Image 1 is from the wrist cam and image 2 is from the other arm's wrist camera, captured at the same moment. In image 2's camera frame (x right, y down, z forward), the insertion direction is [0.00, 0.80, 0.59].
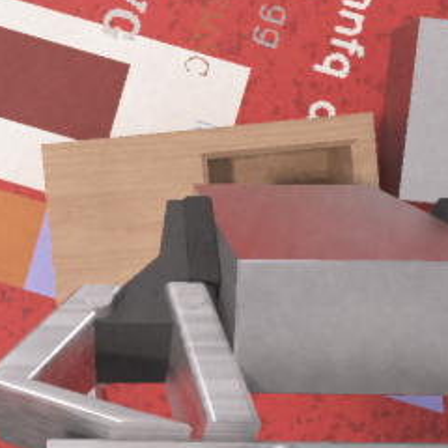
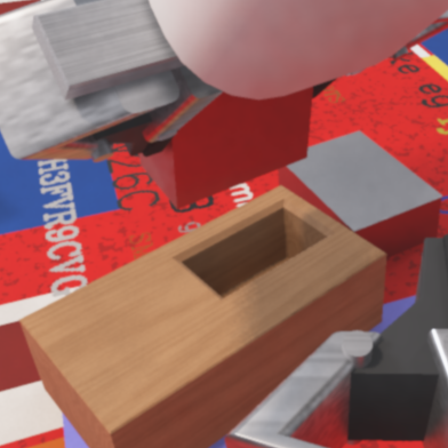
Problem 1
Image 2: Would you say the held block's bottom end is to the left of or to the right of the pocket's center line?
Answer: left
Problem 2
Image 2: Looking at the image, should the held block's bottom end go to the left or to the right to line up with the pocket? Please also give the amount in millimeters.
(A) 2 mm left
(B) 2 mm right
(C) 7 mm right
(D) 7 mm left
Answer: C
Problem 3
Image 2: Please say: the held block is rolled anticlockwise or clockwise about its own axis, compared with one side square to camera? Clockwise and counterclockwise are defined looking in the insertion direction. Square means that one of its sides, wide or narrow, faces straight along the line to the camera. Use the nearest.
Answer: anticlockwise
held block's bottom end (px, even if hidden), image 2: (225, 162)
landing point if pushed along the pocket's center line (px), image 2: (236, 268)
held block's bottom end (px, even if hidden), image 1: (278, 227)
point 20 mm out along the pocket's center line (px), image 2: (251, 197)
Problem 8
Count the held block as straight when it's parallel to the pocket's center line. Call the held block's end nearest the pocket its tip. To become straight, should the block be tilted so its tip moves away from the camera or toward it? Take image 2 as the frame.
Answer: It should be tilted so its tip moves toward the camera.
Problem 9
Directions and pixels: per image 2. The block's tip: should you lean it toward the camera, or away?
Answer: toward
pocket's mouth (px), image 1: (283, 190)
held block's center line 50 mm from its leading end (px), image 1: (352, 304)
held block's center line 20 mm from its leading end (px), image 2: (225, 105)
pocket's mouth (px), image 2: (255, 244)
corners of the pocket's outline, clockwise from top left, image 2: (180, 257), (283, 202), (327, 232), (222, 294)
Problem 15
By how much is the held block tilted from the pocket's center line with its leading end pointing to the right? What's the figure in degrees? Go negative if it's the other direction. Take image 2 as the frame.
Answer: -4
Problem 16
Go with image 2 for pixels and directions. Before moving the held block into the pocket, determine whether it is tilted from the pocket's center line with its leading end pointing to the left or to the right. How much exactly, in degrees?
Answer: left, 4°
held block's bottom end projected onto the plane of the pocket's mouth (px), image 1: (246, 210)
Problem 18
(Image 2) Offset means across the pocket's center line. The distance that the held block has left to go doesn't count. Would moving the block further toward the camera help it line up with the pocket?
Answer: No
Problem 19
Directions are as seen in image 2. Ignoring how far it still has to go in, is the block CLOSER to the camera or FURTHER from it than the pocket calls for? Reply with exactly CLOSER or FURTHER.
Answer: CLOSER
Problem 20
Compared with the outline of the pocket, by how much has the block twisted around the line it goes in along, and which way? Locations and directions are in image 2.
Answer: Clockwise, 6°.
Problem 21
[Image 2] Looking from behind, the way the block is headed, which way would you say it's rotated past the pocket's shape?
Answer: Clockwise.
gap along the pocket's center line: 42 mm
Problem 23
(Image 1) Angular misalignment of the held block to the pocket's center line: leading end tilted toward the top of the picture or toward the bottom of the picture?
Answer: up
